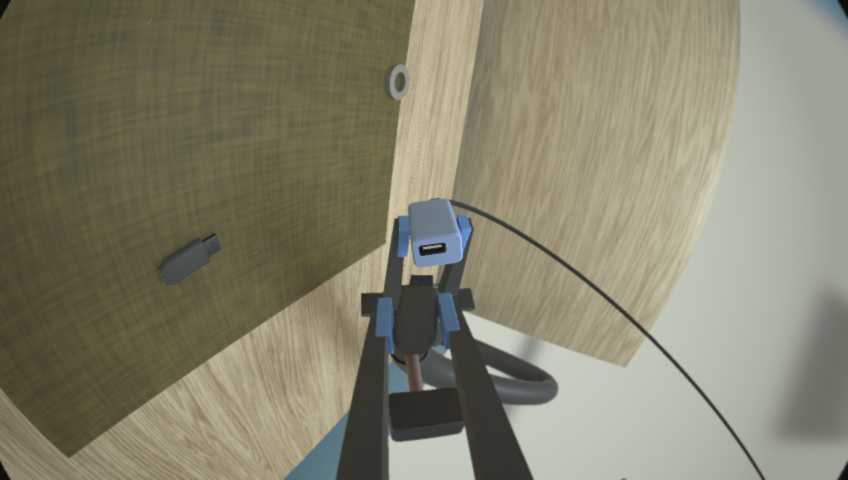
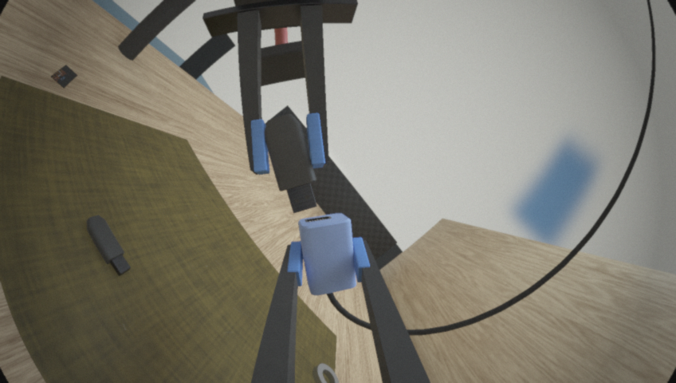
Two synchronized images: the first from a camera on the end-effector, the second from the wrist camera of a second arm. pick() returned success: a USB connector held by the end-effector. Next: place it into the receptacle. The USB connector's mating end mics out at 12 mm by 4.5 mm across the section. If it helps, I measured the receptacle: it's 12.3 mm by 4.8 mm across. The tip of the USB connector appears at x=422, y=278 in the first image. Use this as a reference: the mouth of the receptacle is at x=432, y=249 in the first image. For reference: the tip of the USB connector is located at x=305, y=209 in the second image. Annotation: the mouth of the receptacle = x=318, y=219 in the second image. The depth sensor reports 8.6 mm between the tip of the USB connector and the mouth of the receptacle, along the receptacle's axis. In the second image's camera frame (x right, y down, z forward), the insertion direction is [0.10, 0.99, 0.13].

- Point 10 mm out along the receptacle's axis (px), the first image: x=434, y=261
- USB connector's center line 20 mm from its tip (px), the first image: x=418, y=304
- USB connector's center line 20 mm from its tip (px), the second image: x=293, y=170
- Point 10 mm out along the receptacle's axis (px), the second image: x=316, y=201
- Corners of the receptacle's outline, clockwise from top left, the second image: x=306, y=219, x=328, y=216, x=329, y=218, x=307, y=221
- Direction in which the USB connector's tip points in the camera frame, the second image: [0.27, 0.96, 0.09]
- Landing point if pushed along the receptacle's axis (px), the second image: x=307, y=226
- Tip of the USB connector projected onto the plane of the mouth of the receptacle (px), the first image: x=421, y=267
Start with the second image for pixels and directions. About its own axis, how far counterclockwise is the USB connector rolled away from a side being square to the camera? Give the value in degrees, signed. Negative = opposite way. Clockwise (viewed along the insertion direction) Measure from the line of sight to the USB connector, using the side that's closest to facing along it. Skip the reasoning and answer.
-1
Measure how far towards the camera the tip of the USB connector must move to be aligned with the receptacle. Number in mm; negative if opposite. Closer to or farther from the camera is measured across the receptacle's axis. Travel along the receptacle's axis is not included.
-12
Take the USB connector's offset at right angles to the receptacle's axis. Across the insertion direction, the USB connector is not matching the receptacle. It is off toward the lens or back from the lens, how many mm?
Toward the lens, 12 mm.
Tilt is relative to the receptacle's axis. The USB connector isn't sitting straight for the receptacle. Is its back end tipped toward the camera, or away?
Away
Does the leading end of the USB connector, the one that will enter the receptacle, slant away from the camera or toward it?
toward
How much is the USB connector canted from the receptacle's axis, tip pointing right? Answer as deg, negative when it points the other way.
10
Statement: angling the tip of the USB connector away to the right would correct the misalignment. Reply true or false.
false
